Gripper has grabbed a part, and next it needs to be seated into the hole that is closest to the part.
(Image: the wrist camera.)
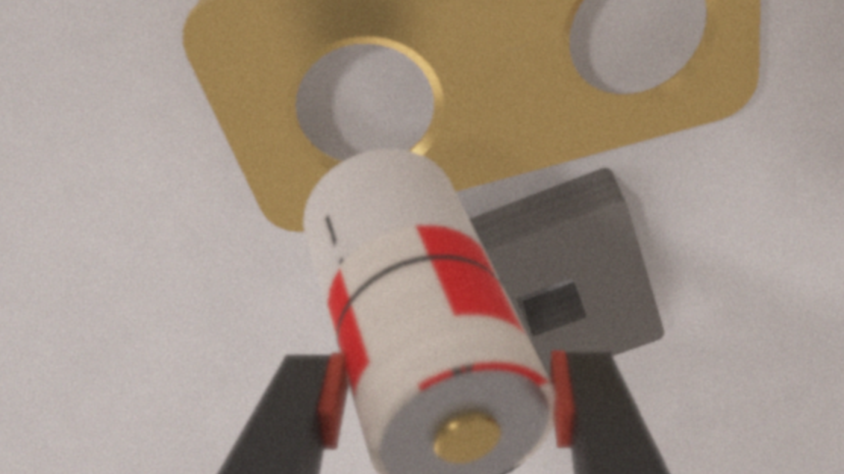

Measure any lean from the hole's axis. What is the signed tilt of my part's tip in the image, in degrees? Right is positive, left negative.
-9°
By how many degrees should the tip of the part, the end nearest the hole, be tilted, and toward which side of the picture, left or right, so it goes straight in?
9° to the right
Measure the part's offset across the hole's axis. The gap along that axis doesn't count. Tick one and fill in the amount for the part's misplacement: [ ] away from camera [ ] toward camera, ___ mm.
Toward camera, 1.2 mm
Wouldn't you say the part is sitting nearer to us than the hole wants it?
Yes
